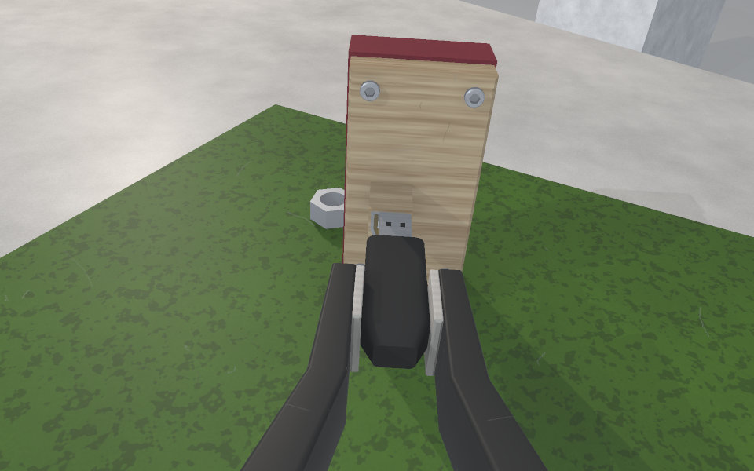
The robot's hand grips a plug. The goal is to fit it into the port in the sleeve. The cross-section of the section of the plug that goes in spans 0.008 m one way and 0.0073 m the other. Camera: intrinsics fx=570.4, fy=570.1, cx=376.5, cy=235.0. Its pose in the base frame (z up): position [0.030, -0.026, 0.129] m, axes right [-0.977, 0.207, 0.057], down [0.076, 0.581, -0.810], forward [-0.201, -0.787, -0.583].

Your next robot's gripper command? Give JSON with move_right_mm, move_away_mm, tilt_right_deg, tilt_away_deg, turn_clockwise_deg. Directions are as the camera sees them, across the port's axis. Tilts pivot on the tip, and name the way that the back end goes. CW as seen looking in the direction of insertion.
{"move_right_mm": -1.3, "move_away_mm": 2.4, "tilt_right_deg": 0, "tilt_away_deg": 0, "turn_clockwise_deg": 0}

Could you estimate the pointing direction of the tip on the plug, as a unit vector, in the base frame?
[-0.23, -0.97, 0.00]

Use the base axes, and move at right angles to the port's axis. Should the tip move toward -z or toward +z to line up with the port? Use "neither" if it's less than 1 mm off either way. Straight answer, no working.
-z

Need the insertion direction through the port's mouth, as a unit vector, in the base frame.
[-0.23, -0.97, 0.00]

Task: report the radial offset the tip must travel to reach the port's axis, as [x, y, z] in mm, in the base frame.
[1.1, -0.3, -2.5]
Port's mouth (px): x=389, y=227
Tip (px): x=394, y=223
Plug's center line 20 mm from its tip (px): x=394, y=271
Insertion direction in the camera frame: [0.02, -0.58, 0.81]
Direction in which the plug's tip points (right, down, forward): [0.02, -0.58, 0.81]
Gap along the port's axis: 2 mm
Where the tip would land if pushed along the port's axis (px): x=394, y=219
